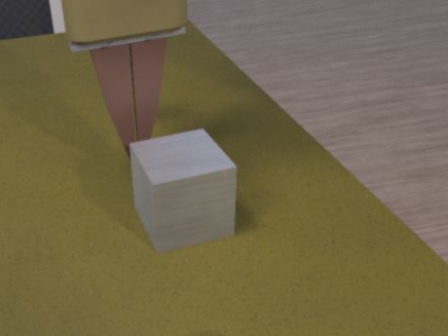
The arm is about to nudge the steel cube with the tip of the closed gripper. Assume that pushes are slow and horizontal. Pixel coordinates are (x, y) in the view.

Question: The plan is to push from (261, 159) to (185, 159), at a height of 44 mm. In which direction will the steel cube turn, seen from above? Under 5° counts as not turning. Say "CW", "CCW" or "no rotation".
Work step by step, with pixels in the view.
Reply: In the view, it goes mostly left.
The center of mass is at (181, 188). Projected to the push's height, it's at (180, 173).
The push's line passes above the center of mass.
Pushing left, above the center of mass, turns it counterclockwise.
Answer: CCW
